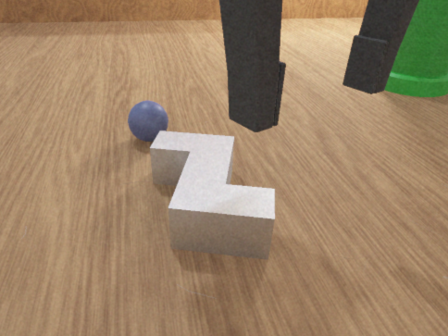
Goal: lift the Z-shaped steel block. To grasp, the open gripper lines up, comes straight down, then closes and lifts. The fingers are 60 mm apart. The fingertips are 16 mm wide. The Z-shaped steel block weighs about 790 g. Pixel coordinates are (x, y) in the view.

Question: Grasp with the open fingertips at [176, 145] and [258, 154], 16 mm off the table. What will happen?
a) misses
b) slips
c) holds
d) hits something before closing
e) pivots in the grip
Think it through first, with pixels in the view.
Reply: Way in: a finger hits the Z-shaped steel block at [170, 134].
Answer: d
